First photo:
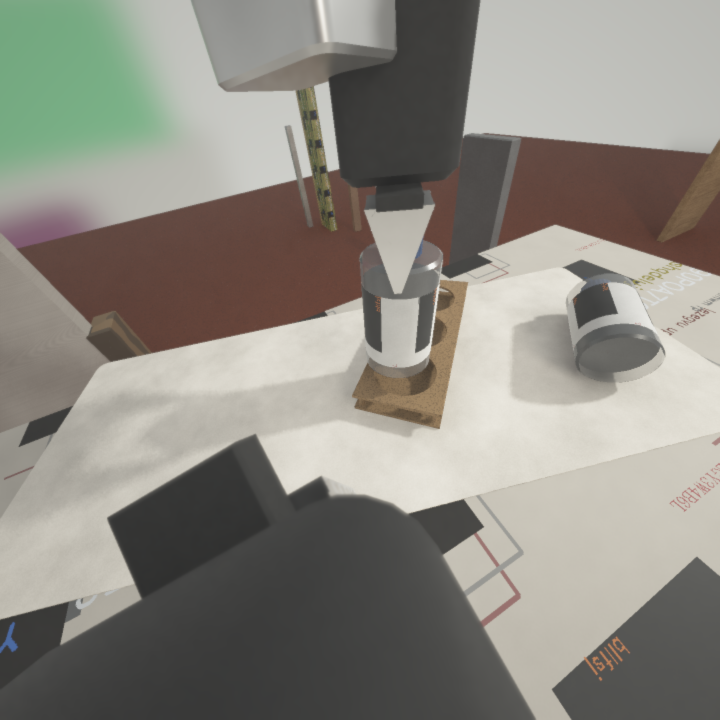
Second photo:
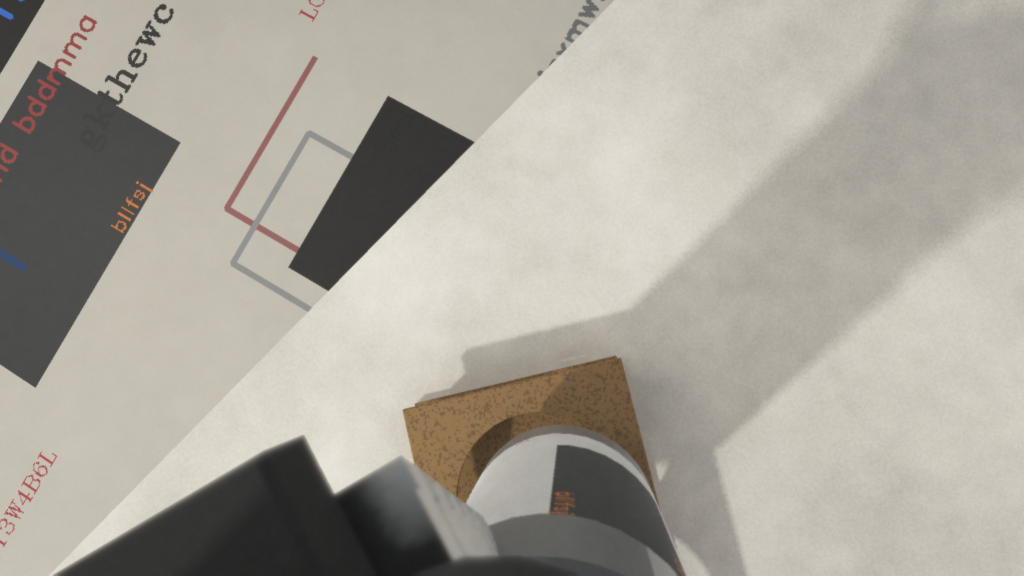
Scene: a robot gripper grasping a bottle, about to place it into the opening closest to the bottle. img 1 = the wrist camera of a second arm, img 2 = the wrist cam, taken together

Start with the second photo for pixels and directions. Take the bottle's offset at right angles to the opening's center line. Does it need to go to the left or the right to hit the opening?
left
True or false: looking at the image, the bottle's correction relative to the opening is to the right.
False
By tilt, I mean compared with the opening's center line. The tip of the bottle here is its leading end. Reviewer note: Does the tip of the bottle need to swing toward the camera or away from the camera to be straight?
The tip needs to swing 3.0° away from the camera.
